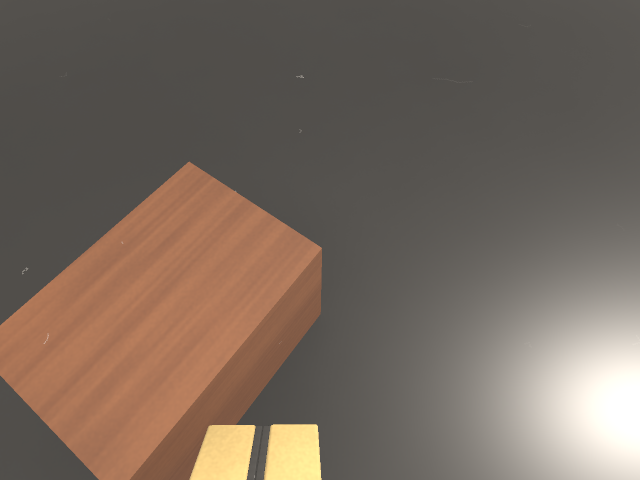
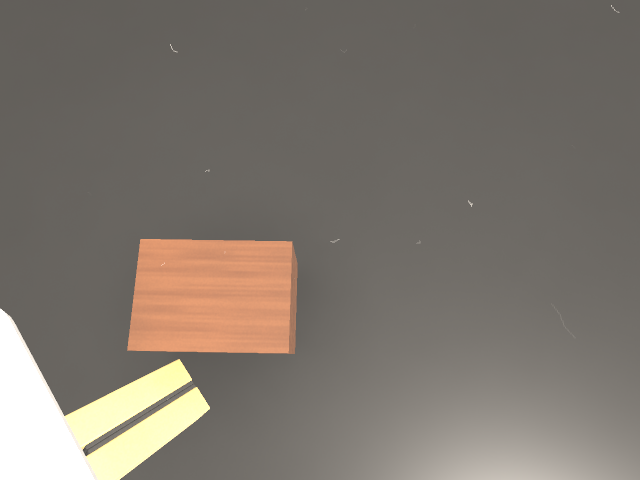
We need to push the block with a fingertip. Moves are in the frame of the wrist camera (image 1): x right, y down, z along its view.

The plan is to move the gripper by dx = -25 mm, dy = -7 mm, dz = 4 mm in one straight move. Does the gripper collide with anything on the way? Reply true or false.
true
